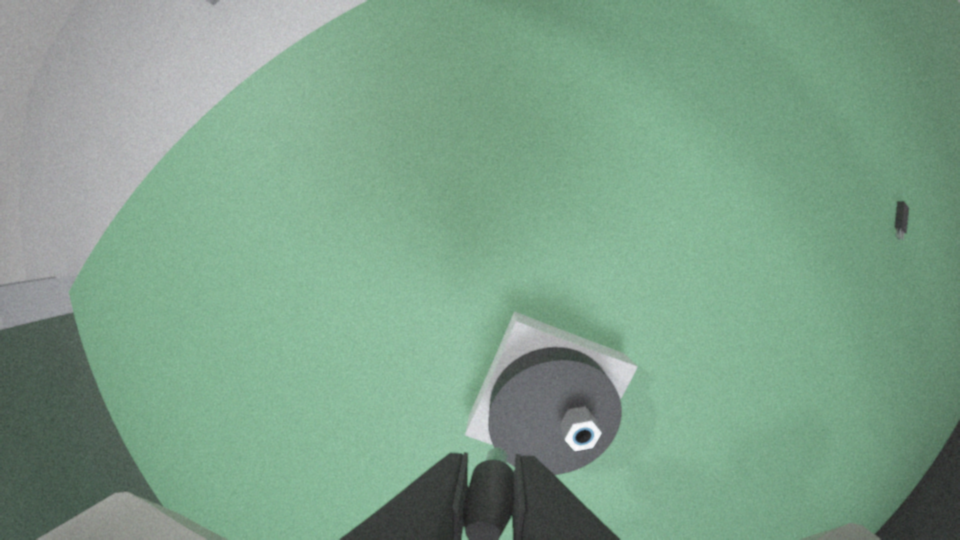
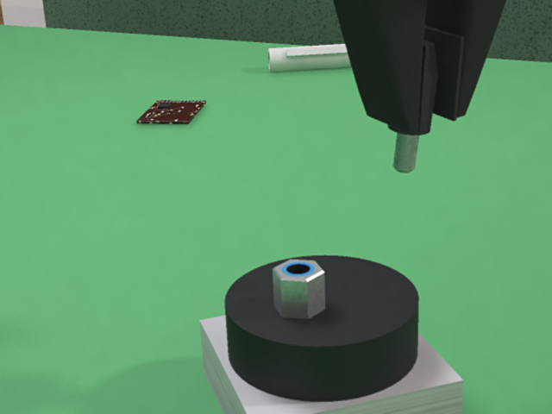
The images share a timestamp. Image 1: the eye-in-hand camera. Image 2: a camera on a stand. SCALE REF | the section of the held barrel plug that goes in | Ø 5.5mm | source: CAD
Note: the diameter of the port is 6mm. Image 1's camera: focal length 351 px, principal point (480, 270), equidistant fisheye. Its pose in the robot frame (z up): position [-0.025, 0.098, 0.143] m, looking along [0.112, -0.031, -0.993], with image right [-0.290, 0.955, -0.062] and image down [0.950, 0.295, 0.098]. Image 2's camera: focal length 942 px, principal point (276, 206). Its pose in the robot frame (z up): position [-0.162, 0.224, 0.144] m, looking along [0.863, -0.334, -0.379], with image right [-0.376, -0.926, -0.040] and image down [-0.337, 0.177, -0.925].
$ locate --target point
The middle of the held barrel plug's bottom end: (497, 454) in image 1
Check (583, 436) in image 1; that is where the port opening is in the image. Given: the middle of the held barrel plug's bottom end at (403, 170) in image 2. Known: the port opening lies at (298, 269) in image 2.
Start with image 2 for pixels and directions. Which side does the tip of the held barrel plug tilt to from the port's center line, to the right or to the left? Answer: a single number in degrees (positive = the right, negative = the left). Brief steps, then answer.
Tip at (403, 170)
10 mm back along its center line: (408, 132)
If it were straight, that would be at (403, 131)
The difference has a component of 4.5 px to the right
At about 4.13 px/mm, that's 4.5 / 4.13 = 1.1 mm
Its back end leans asin(1.1 / 10) = 6° that way, so its tip points to the left
Answer: -6
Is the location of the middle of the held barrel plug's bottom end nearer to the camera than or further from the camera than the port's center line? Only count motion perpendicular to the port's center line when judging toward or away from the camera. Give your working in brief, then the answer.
Image 2: tip at (403, 170), port at (298, 269)
Image 1: tip at (497, 454), port at (583, 436)
Let g be the gap along the axis, d the offset away from image 2's camera, and s the offset to the right in image 2
s ≈ 26.1 mm
In image 2 it looks 23.6 mm out along the axis: 0.9 g + 0.44 d - 0.03 s = 23.6
In image 1 it looks -23.1 mm across the axis (right is positive): -0.92 d - 0.4 s = -23.1
Solving: g = 20.4 mm, d = 13.8 mm
Answer: further
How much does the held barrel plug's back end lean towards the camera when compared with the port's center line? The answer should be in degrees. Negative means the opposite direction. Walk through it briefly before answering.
Tip at (403, 170)
10 mm back along its center line: (408, 132)
If it were straight, that would be at (403, 131)
The difference has a component of 0.2 px nearer to the camera
At about 1.28 px/mm, that's 0.2 / 1.28 = 0.2 mm
Its back end leans asin(0.2 / 10) = 1° that way, so its tip points further from the camera
Answer: 1
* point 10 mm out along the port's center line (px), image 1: (589, 453)
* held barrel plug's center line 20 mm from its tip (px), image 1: (489, 498)
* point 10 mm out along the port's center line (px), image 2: (296, 231)
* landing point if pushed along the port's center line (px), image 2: (402, 244)
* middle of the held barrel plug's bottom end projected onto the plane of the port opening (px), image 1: (498, 418)
